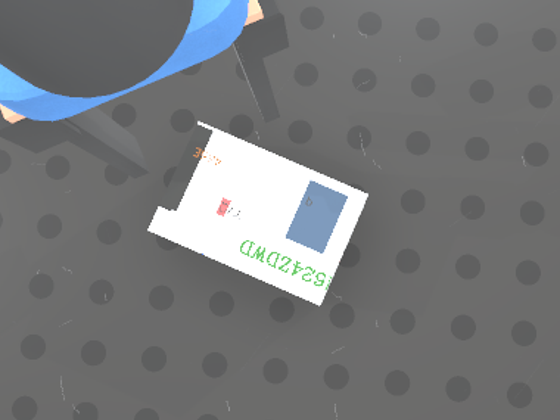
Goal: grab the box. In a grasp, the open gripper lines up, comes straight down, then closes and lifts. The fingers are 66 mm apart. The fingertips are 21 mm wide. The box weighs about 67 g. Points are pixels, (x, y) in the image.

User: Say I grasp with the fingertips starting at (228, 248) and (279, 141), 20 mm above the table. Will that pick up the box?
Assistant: No.
